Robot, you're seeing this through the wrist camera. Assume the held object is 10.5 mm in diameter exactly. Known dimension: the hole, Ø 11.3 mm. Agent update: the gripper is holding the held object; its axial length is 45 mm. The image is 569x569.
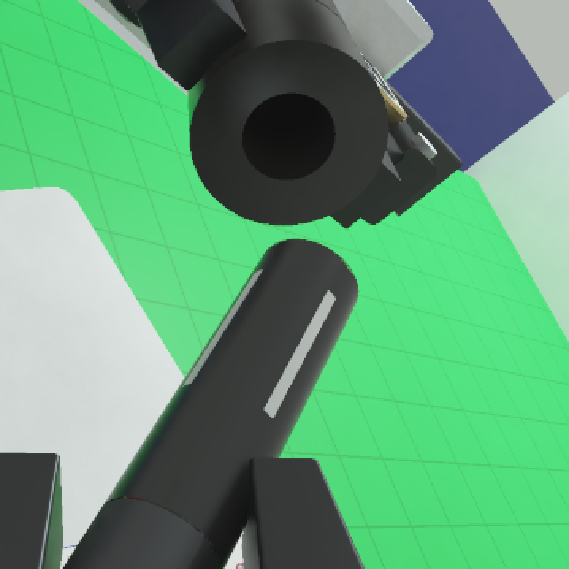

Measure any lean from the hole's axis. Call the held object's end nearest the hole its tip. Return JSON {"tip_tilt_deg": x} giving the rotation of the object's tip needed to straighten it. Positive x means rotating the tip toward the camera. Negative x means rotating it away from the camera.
{"tip_tilt_deg": -3}
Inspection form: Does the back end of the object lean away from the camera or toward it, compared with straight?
The back end leans 3° away from the camera.
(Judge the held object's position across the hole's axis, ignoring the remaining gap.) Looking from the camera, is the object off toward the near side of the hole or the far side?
Far side
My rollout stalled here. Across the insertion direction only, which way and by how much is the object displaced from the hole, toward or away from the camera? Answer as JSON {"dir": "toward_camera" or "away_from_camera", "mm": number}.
{"dir": "away_from_camera", "mm": 4.4}
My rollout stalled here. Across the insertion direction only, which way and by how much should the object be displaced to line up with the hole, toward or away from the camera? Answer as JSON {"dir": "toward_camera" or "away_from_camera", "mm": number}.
{"dir": "toward_camera", "mm": 4.4}
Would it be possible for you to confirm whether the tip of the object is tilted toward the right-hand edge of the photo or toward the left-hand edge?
It is tilted toward the right-hand edge.
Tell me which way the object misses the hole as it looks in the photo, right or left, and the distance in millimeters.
Left, 1.6 millimeters
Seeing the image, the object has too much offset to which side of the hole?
The left
